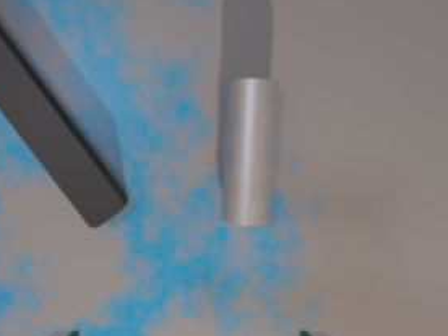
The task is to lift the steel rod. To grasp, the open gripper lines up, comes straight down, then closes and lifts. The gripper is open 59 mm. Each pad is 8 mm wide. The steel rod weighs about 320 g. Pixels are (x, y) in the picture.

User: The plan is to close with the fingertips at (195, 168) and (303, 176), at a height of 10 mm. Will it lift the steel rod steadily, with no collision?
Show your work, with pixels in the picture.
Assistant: Way in: clear.
The fingers overlap it by 17 mm from their tips.
Width at the pads: 26 mm
Once gripped, the pads press on it head-on.
Weight: about 320 g
Center of mass: (249, 153), 10 mm horizontally from the middle of where it's gripped
The pads can hold that.
Answer: Yes.
